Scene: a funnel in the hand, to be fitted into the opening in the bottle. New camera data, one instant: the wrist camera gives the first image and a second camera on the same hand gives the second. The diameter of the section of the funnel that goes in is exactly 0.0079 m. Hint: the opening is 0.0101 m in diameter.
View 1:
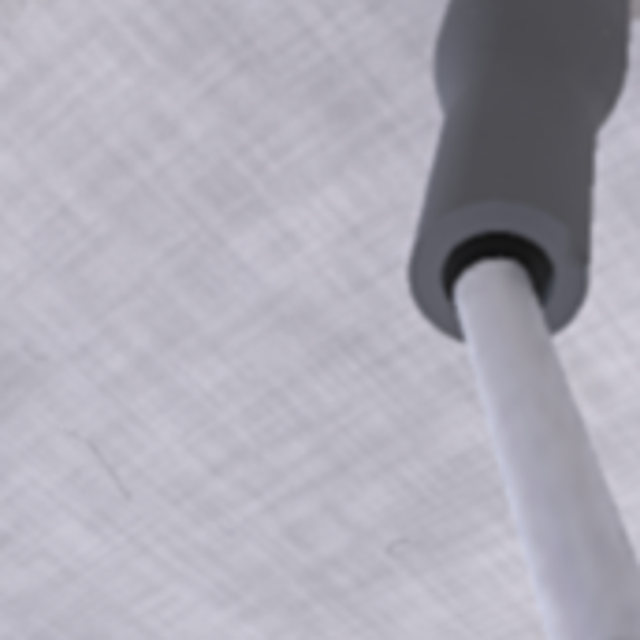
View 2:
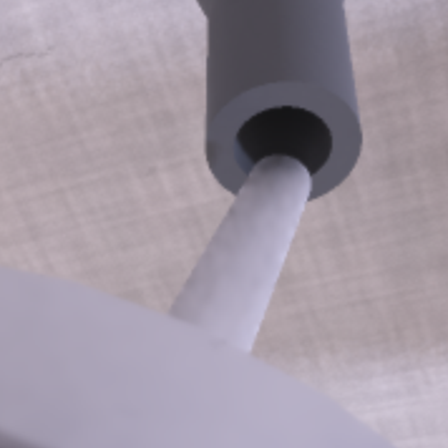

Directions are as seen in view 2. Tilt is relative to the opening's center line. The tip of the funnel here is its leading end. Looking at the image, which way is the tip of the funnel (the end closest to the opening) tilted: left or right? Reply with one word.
right
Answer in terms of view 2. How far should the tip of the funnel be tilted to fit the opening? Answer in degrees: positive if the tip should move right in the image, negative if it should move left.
-12.3°
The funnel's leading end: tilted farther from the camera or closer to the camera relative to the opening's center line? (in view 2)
Farther
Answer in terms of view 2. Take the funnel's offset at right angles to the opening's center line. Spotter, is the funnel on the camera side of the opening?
No
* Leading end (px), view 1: (491, 288)
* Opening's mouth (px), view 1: (498, 278)
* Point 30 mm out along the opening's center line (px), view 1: (469, 524)
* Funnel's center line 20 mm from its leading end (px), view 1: (548, 464)
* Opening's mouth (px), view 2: (282, 146)
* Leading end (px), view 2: (279, 182)
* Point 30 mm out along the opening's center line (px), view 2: (293, 346)
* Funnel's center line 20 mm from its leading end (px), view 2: (236, 273)
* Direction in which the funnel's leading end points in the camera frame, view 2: [0.42, -0.50, 0.76]
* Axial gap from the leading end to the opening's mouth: 4 mm
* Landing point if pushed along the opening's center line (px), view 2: (278, 160)
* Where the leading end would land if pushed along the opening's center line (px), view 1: (495, 261)
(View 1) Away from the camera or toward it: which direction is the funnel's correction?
Away from the camera.
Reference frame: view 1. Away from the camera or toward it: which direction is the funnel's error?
Toward the camera.
